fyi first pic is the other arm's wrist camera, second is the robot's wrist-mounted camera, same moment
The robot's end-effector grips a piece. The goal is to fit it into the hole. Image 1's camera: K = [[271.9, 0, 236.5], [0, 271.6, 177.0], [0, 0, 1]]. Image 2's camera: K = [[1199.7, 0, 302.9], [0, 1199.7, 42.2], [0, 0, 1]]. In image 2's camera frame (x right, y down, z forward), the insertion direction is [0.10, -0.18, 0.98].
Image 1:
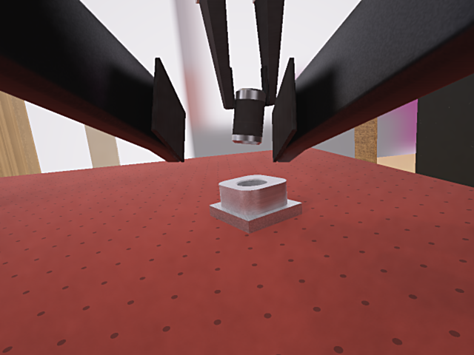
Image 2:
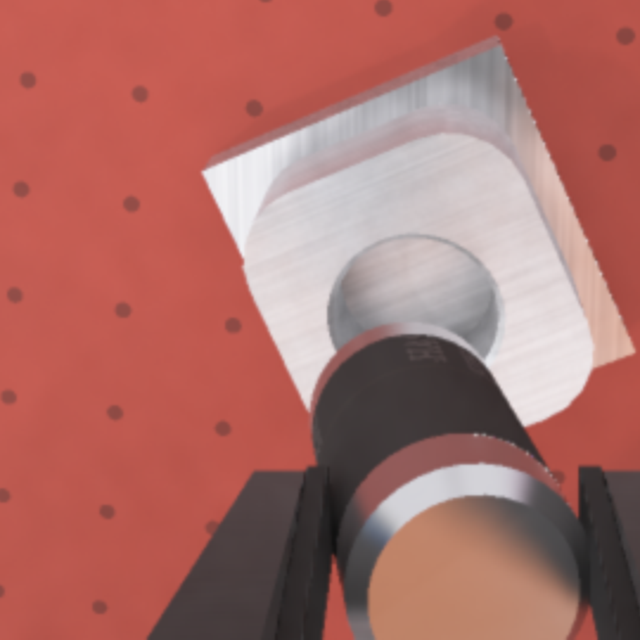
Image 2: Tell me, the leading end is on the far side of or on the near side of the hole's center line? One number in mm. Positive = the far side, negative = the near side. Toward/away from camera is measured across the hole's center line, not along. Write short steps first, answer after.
Image 2: leading end at (401, 407), hole at (415, 318)
Image 1: leading end at (246, 143), hole at (252, 182)
Let g be the gap along the axis, d the offset away from image 2's camera, and s the offset to the right in image 2
s ≈ -1.5 mm
In image 2 it looks 11.0 mm out along the axis: 0.39 g + 0.92 d + 0.01 s = 11.0
In image 1 it looks 31.1 mm out along the axis: 0.98 g - 0.21 d + 0.04 s = 31.1
Solving: g = 31.5 mm, d = -1.4 mm
Answer: -1.4
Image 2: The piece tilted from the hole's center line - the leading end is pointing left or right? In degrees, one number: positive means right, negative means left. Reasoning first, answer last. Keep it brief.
Leading end at (401, 407)
30 mm back along its center line: (449, 530)
If it were straight, that would be at (395, 546)
The difference has a component of 53.1 px right
At about 9.8 px/mm, that's 53.1 / 9.8 = 5.4 mm
Its tail end leans asin(5.4 / 30) = 10° that way, so its leading end points left
Answer: -10
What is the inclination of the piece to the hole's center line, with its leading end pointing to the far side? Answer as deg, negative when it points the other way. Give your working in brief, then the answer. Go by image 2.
Leading end at (401, 407)
30 mm back along its center line: (449, 530)
If it were straight, that would be at (395, 546)
The difference has a component of 16.0 px to the near side
At about 8.85 px/mm, that's 16.0 / 8.85 = 1.8 mm
Its tail end leans asin(1.8 / 30) = 3° that way, so its leading end points to the far side
Answer: +3
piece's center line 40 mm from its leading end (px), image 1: (250, 92)
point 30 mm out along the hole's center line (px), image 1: (249, 145)
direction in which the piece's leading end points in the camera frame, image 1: [-0.08, 0.99, 0.11]
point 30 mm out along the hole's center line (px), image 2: (413, 412)
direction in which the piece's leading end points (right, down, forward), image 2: [-0.08, -0.12, 0.99]
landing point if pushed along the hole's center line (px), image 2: (406, 308)
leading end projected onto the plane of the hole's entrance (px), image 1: (249, 182)
